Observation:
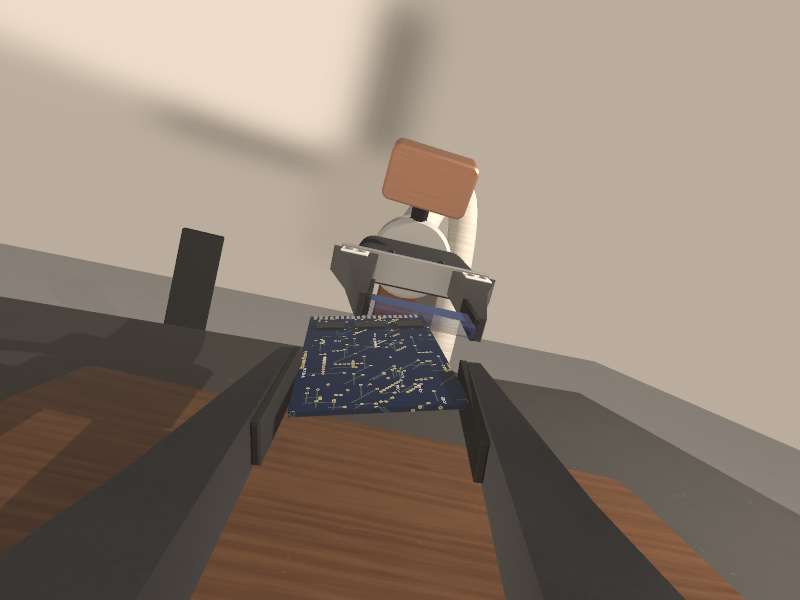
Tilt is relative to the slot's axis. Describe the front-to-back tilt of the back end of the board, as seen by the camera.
Leaning away from the camera
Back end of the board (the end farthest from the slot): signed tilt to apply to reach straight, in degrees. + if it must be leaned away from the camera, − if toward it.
-2°
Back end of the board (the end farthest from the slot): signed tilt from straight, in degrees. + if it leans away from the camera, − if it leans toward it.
2°
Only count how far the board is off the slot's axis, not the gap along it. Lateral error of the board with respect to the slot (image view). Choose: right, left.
Left
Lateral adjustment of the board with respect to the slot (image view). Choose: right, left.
Right
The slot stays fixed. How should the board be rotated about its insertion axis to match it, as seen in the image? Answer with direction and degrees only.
clockwise 12 degrees
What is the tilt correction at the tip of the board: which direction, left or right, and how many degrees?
Right, 7°
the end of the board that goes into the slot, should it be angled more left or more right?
right
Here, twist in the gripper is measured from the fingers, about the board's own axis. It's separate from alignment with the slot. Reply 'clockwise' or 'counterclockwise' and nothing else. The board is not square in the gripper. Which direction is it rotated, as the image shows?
counterclockwise
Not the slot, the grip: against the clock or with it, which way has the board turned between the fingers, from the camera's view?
against
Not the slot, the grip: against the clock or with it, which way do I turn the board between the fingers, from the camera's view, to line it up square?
with
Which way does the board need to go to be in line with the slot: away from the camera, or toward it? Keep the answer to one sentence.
It needs to go away from the camera.
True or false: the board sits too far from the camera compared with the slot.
False
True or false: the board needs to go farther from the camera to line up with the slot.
True
